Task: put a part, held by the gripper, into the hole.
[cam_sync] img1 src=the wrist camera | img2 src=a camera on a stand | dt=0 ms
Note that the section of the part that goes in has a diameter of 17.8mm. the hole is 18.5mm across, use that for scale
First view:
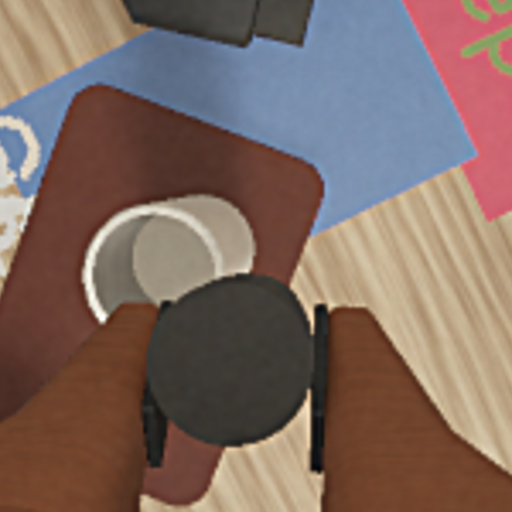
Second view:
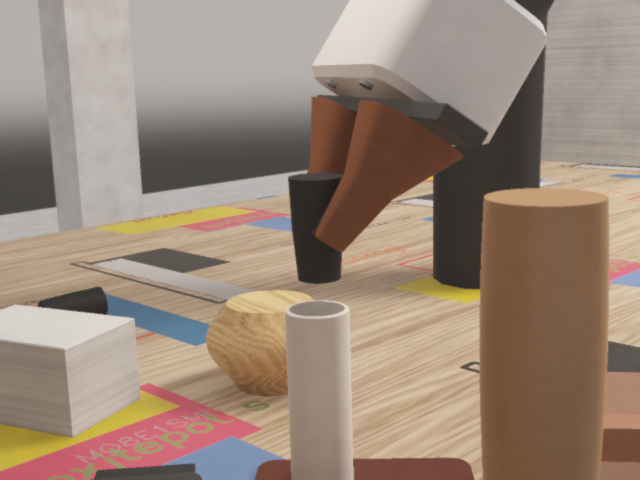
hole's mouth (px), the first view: (153, 276)
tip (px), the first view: (254, 326)
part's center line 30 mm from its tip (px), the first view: (234, 357)
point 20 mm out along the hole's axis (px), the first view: (130, 290)
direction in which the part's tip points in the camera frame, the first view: [0.11, -0.09, 0.99]
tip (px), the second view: (319, 278)
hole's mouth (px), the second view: (316, 308)
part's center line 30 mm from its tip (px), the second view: (316, 192)
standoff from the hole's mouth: 6 mm
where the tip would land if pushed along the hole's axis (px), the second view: (320, 295)
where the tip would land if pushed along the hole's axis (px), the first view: (257, 320)
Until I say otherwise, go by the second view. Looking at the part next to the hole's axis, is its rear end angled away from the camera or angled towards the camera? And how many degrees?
towards, 1°
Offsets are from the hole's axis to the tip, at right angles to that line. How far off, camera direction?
17 mm too far from the camera.
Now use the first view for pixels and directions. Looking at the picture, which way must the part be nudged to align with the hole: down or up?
Up
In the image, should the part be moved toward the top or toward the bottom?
Top
